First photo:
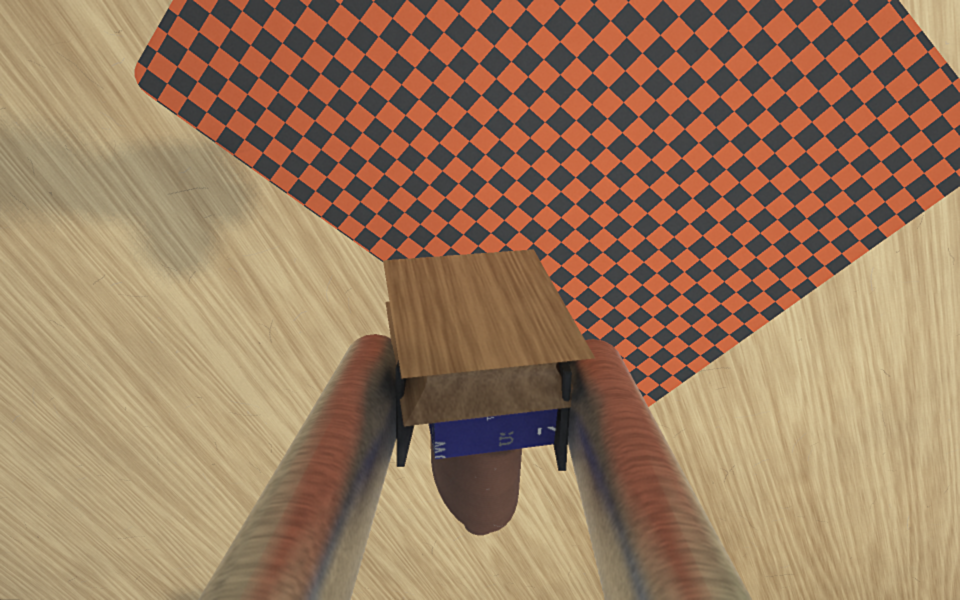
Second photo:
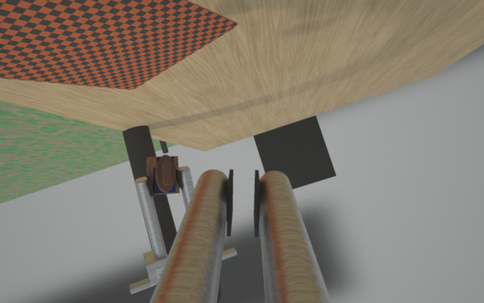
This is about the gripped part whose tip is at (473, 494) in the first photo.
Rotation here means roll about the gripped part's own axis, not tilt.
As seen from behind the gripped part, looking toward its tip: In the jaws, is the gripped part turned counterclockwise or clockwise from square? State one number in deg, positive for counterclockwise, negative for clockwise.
+12.2
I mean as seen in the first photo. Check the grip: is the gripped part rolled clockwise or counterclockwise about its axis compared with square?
Counterclockwise
